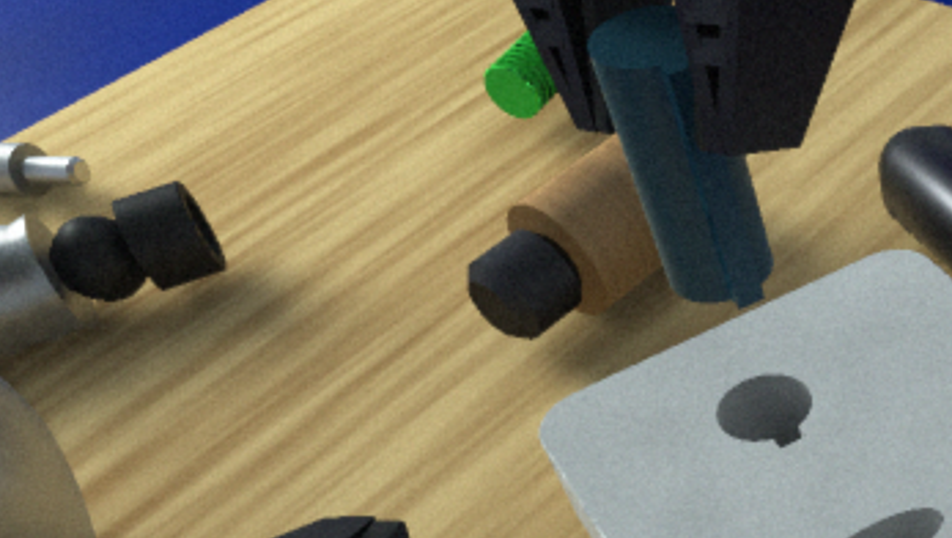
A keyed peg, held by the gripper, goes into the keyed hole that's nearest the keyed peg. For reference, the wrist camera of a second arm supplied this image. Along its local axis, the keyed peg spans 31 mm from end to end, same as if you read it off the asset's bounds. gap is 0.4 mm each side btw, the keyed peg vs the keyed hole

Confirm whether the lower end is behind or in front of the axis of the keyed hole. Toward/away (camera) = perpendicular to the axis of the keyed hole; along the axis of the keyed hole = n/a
In front
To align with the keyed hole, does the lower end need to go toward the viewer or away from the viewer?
Away
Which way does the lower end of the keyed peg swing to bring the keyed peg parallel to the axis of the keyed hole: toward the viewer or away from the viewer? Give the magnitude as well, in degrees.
0°
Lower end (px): (721, 269)
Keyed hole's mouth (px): (764, 407)
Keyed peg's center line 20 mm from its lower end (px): (677, 128)
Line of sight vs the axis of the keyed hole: 48°
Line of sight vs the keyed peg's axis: 54°
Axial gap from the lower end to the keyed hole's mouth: 2.9 cm
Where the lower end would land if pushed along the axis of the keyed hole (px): (772, 433)
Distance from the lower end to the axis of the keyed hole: 0.6 cm
